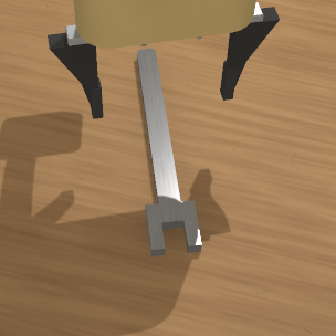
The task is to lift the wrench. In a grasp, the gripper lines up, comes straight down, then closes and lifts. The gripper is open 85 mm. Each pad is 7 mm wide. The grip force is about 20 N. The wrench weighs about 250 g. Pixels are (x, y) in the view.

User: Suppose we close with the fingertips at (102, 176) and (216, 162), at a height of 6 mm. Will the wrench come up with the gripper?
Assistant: Yes
